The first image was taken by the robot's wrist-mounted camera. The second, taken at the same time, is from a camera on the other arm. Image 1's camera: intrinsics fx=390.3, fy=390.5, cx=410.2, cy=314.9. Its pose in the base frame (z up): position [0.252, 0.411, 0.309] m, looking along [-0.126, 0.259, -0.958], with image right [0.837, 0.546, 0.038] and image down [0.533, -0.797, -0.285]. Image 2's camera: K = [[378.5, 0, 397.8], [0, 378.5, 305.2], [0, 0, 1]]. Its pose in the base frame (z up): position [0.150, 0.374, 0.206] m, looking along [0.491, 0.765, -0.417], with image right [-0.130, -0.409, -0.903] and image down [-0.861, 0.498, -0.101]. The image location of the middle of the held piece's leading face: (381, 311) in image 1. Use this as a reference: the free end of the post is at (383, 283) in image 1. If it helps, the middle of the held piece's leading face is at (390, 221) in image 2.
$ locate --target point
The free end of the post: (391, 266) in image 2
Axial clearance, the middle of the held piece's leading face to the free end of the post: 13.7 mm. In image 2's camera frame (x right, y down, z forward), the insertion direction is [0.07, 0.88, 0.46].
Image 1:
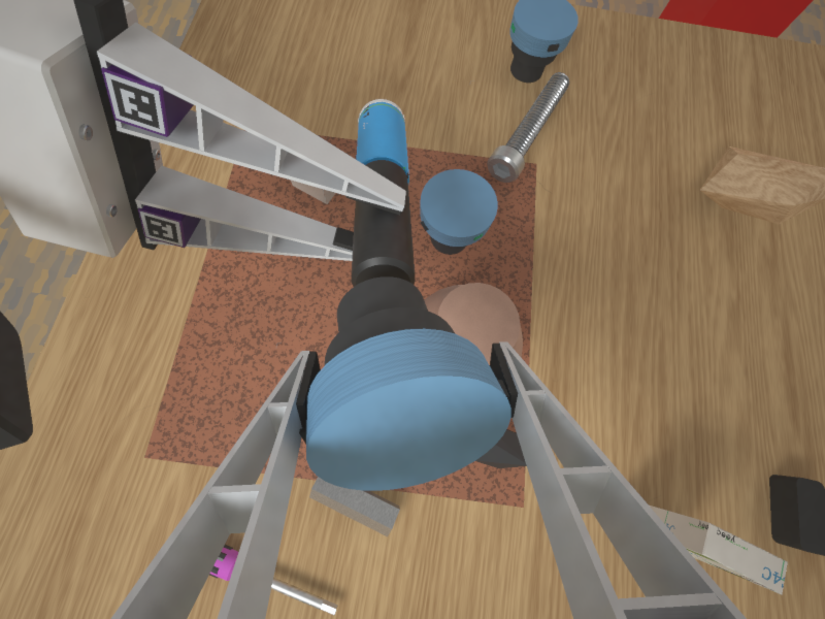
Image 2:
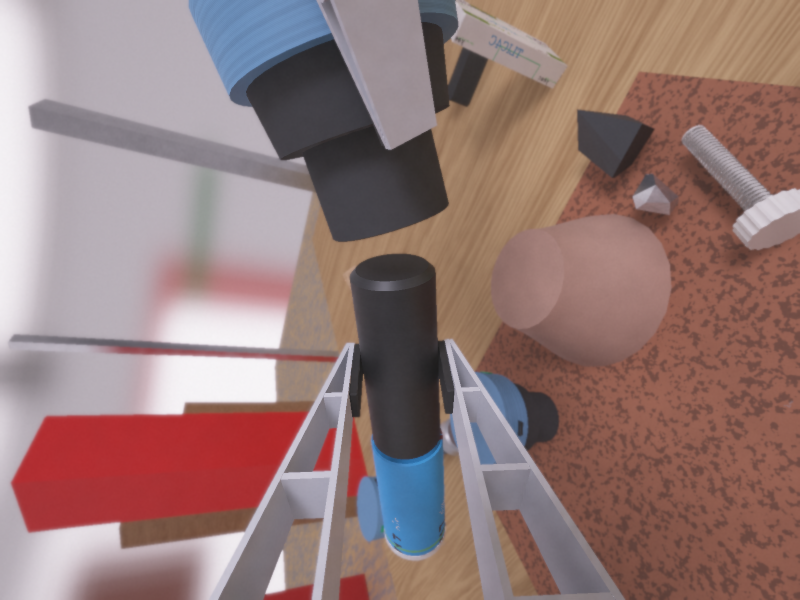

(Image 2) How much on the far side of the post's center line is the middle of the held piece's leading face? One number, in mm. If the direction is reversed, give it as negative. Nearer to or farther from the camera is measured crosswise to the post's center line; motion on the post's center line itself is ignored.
-1
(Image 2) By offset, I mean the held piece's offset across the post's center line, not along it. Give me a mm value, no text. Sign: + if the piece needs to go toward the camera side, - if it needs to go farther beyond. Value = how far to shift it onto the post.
-1
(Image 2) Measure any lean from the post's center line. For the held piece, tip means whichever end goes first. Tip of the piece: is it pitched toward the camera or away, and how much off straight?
Toward, 6°
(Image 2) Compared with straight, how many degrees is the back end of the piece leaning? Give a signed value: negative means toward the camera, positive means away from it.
+6°
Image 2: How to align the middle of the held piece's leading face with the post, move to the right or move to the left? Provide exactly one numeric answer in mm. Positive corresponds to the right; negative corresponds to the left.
-1
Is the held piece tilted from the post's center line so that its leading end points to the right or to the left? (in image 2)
Right
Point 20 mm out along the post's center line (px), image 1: (383, 324)
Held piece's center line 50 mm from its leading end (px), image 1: (409, 426)
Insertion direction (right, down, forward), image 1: [-0.05, -0.80, 0.60]
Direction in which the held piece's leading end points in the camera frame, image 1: [-0.21, -0.67, 0.71]
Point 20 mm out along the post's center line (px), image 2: (385, 198)
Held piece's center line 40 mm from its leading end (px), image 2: (342, 60)
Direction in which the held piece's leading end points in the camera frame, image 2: [0.28, 0.89, 0.36]
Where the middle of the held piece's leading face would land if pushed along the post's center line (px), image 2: (394, 266)
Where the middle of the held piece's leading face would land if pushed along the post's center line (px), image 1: (381, 284)
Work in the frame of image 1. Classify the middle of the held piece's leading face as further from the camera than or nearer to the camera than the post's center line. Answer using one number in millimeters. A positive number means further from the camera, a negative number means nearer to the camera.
+1
